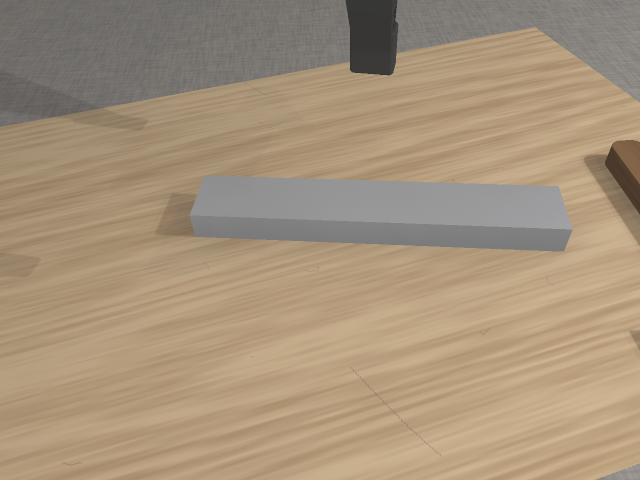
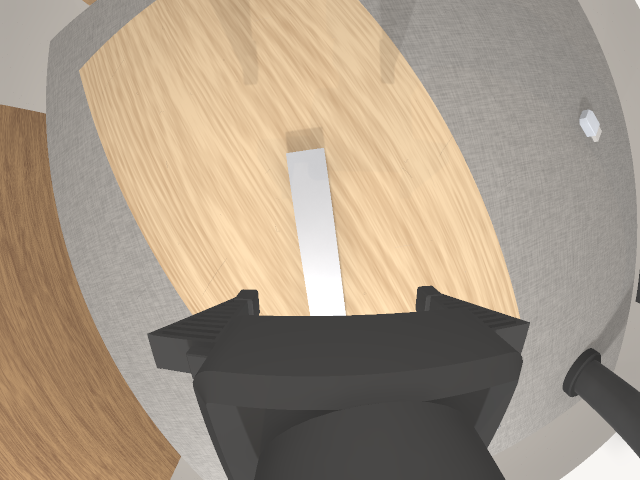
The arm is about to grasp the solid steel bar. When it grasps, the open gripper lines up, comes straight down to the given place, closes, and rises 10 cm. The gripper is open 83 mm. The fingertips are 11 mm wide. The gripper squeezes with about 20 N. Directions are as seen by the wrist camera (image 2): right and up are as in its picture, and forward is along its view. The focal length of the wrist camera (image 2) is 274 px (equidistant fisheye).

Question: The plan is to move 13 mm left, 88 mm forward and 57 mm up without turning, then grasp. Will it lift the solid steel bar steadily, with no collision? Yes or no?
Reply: No

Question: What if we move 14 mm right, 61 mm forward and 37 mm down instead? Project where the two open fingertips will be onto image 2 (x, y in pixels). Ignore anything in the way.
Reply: (297, 330) and (404, 327)
